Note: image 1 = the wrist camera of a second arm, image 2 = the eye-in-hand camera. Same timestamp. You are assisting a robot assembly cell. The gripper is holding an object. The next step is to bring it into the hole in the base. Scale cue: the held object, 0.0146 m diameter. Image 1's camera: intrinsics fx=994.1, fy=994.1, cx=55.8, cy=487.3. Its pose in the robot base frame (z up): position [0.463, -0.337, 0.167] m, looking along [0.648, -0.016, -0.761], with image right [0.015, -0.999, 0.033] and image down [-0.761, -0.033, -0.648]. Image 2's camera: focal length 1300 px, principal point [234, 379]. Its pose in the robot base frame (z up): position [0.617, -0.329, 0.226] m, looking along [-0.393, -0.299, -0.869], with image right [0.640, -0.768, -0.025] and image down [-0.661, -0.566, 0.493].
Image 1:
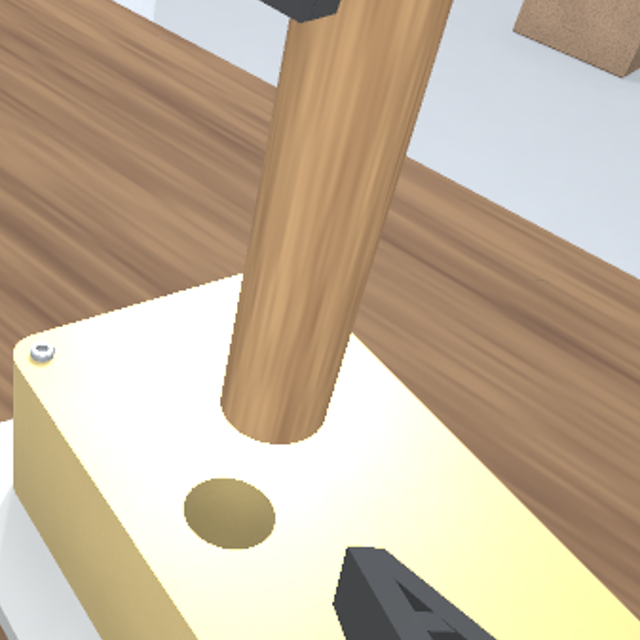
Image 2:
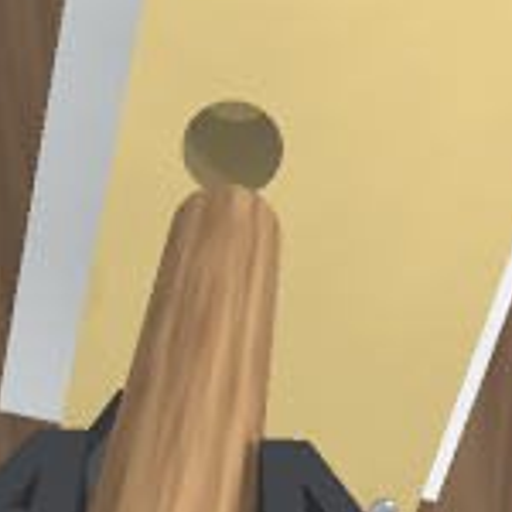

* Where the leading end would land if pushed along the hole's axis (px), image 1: [240, 523]
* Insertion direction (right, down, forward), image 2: [0.02, -0.49, 0.87]
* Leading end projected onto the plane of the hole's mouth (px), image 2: [231, 166]
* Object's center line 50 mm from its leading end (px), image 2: [187, 441]
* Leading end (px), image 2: [225, 236]
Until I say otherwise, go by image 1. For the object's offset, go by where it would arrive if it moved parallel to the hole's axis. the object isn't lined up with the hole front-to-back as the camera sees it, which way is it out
forward, toward the camera
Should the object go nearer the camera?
No
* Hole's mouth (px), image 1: [229, 512]
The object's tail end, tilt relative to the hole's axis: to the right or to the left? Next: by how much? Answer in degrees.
Left, 1°
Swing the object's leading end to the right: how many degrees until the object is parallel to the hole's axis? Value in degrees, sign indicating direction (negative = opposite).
-1
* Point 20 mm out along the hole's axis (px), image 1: [252, 426]
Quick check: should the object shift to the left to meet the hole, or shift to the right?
It should shift to the left.
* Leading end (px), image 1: [272, 405]
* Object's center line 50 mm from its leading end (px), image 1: [356, 59]
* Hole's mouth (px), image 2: [232, 149]
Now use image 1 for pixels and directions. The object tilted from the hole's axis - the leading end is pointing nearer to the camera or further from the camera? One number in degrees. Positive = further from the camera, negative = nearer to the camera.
+2
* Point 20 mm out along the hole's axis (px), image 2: [228, 200]
